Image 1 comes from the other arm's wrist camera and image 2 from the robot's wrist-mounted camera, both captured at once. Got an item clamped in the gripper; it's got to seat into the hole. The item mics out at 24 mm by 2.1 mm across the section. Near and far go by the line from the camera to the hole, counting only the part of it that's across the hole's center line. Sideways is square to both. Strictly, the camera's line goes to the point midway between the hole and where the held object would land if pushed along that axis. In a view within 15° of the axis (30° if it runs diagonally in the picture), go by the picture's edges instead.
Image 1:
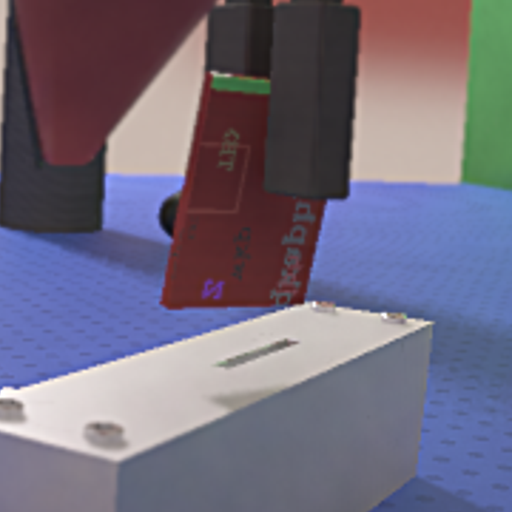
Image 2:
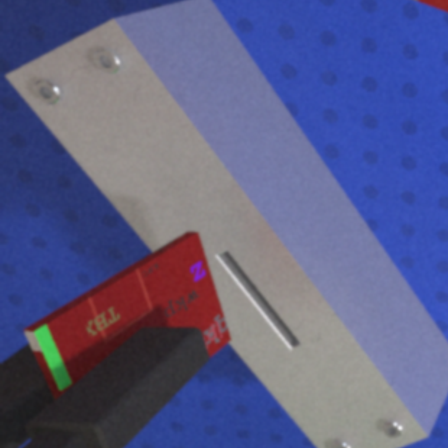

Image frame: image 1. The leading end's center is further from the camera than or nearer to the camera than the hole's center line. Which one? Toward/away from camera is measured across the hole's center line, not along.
nearer

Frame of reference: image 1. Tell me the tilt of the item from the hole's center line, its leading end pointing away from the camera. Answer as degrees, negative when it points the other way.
7

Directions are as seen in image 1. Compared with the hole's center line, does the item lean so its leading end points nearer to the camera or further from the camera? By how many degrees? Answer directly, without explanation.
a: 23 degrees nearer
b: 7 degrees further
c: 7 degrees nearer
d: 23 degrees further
b

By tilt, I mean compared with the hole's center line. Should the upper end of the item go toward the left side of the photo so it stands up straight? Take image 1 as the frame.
Yes

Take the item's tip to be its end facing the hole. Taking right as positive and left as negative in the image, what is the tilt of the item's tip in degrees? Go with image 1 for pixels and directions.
-8°

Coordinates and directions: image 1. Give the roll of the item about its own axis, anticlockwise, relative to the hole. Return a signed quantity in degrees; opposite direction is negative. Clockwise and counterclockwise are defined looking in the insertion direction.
-25
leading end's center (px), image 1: [234, 305]
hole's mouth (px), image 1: [260, 352]
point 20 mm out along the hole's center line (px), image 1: [270, 217]
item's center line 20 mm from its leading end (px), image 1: [263, 167]
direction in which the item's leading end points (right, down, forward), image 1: [-0.17, 0.95, 0.27]
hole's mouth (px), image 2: [259, 301]
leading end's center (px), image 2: [211, 286]
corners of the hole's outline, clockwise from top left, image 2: [216, 255], [226, 251], [300, 344], [291, 348]
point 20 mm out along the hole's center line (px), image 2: [203, 359]
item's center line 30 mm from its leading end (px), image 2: [69, 387]
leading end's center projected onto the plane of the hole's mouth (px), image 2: [234, 266]
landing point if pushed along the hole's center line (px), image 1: [229, 361]

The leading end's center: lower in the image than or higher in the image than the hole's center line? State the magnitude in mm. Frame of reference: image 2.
higher, 8.2 mm

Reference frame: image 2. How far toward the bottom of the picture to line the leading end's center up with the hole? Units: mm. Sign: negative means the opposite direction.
8.2

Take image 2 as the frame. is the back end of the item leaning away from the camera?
yes

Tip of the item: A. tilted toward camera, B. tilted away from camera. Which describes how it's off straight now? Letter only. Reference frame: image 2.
A
